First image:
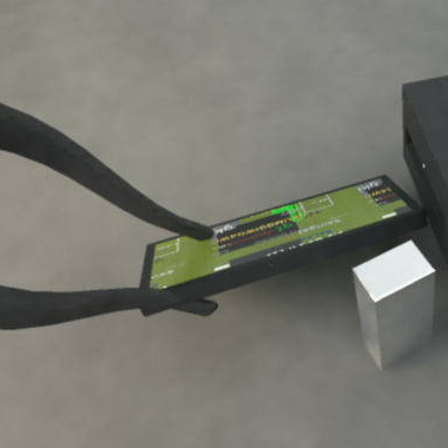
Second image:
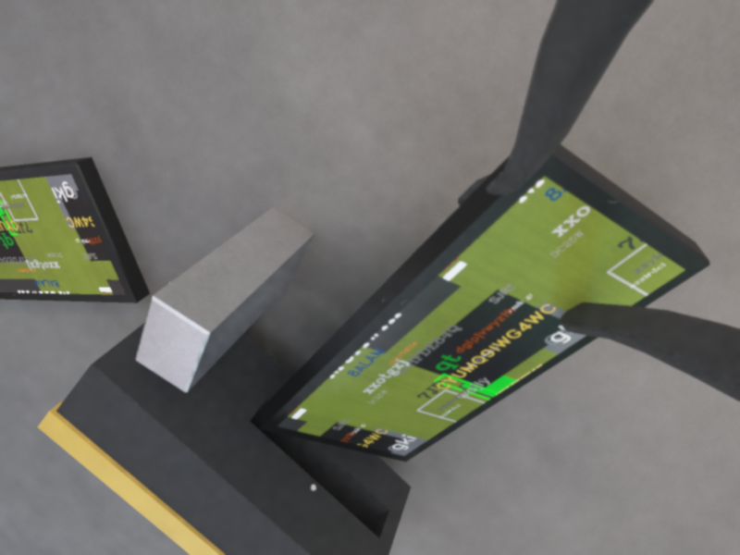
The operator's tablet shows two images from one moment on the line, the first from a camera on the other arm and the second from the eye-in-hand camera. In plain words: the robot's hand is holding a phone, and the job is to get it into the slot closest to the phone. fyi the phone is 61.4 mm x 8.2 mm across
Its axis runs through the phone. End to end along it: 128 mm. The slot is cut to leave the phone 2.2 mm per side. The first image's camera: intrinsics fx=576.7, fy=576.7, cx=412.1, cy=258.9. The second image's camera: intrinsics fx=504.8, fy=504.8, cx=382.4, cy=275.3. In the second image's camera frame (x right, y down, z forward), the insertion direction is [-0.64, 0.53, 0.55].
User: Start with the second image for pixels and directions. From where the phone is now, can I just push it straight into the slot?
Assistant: Not yet. Swing the phone's back end 5° down in the image and 2° farther from the camera, pivoting on its leading end. Turn it 28° clockwise, as seen from its back end. Shift the phone 7 mm down in the image and 3 mm closer to the camera. Then guide it straight in.
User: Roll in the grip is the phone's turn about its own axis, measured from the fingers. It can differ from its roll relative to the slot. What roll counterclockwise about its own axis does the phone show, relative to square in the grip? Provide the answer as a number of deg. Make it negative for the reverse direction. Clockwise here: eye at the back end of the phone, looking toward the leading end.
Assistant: +28
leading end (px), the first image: (405, 197)
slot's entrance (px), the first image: (424, 178)
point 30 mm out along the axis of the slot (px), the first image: (366, 191)
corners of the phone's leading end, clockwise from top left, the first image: (386, 175), (425, 211), (427, 224), (389, 187)
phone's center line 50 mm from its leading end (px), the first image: (309, 227)
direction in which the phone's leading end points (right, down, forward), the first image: [0.93, -0.31, 0.21]
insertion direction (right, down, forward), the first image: [0.96, -0.23, 0.16]
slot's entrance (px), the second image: (323, 467)
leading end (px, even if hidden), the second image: (337, 437)
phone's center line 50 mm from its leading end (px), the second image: (421, 370)
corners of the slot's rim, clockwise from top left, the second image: (267, 397), (389, 509), (379, 538), (249, 421)
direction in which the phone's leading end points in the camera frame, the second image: [-0.58, 0.60, 0.56]
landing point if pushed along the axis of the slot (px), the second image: (320, 447)
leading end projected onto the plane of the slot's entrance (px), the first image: (426, 193)
